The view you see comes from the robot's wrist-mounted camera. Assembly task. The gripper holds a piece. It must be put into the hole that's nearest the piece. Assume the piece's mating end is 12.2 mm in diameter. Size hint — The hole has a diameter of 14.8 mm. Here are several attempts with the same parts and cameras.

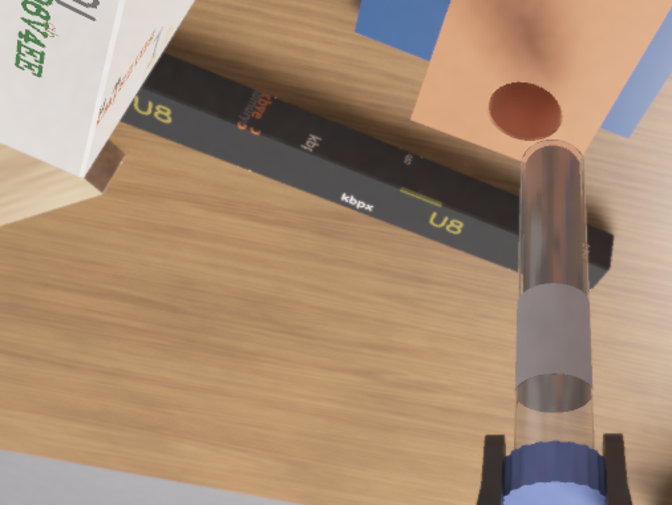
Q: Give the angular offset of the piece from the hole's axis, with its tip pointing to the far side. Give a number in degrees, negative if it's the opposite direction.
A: 2

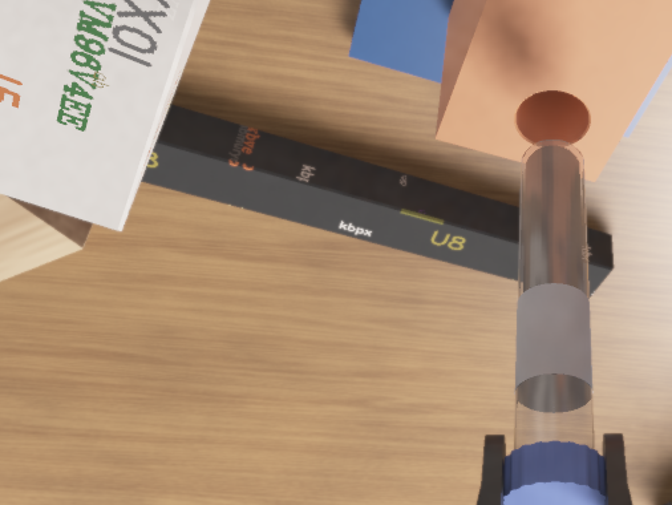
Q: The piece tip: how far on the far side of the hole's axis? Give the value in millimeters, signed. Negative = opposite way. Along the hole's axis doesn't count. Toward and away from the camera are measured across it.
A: 0.0
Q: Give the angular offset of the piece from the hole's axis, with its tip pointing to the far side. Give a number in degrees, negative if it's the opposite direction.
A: 0

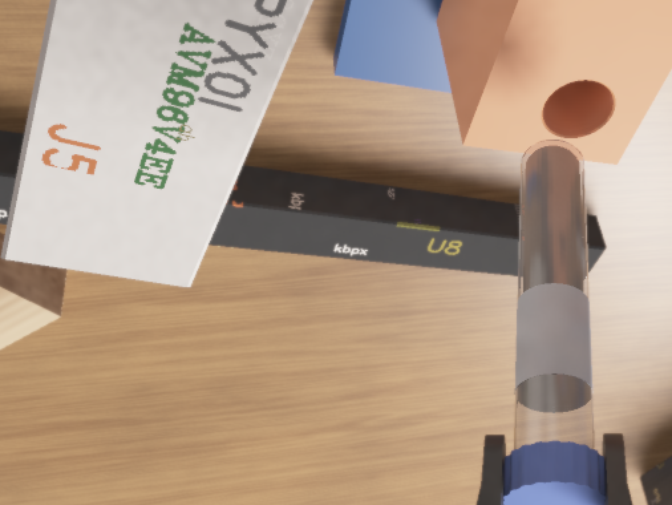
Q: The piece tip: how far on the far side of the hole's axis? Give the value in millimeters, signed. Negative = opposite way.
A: -1.9
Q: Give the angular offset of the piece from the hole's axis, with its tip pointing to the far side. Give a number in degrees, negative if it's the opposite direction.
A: 4

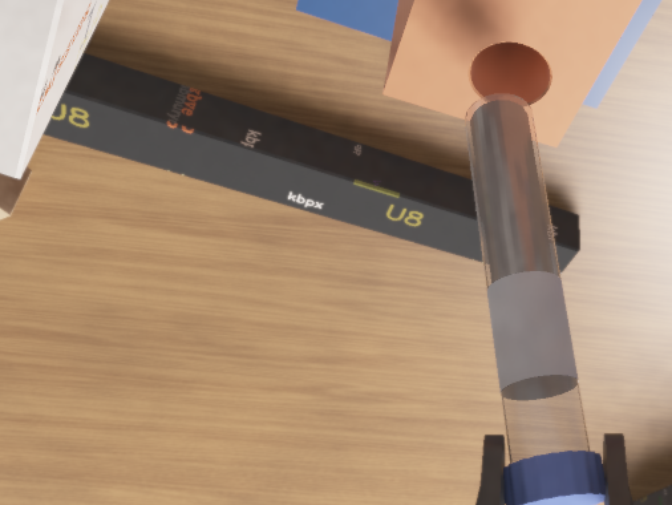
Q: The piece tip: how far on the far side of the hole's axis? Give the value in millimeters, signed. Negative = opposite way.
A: 0.4
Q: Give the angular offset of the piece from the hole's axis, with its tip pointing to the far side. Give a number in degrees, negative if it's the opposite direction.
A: -13

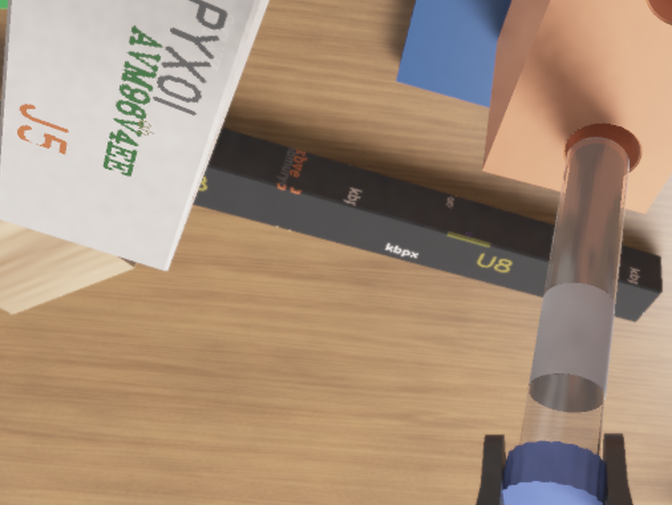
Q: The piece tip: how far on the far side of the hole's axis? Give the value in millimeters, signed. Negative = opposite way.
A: -1.4
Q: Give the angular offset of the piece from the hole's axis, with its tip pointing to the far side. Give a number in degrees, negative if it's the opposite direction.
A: 0
